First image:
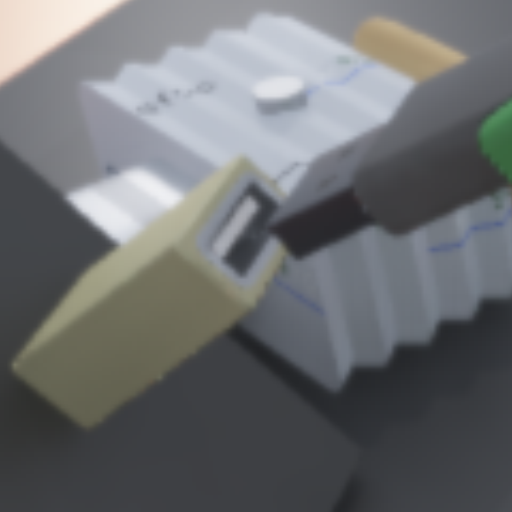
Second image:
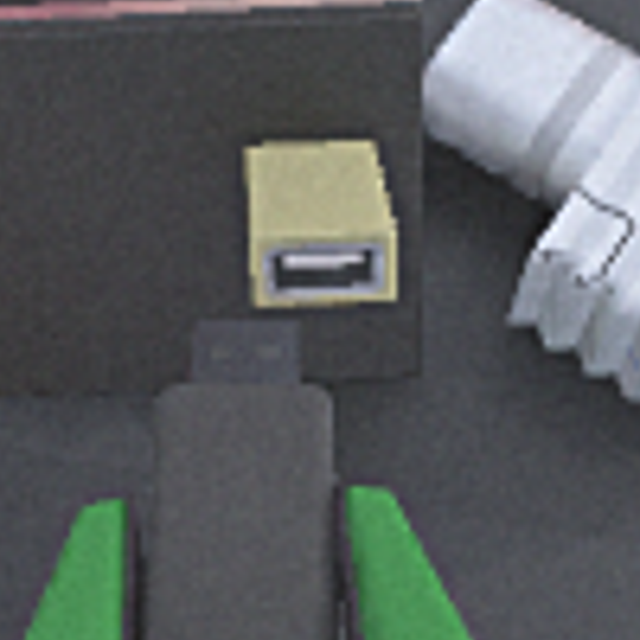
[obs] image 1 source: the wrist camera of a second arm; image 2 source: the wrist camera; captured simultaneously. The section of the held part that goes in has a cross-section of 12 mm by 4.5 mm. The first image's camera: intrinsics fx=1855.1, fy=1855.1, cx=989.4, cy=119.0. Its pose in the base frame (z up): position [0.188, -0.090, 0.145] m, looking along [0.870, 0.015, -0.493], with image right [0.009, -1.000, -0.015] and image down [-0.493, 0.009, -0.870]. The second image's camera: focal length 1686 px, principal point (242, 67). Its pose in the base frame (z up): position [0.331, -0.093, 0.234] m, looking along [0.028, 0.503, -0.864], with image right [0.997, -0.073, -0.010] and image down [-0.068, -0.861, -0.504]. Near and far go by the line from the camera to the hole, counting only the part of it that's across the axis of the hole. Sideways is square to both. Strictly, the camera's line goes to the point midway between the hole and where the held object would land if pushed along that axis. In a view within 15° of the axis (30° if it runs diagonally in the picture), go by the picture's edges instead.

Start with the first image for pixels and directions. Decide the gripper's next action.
Tilt the held part's rear end 9° up in the image, pivoting on its tip. Shift the held part 2 mm up in the image and 10 mm away from the camera. Then slide it straight in.
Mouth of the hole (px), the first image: (247, 228)
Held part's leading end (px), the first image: (305, 208)
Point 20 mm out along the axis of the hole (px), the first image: (383, 125)
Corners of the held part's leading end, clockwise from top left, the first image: (314, 156), (344, 191), (295, 263), (263, 227)
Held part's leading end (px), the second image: (246, 334)
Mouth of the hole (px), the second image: (324, 269)
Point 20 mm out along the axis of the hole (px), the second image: (338, 359)
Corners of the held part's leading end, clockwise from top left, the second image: (192, 320), (298, 318), (299, 348), (194, 350)
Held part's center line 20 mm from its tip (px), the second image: (243, 461)
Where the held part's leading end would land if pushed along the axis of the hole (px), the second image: (242, 272)
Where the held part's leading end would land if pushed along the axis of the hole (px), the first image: (206, 282)

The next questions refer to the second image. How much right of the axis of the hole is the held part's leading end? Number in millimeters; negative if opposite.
-10
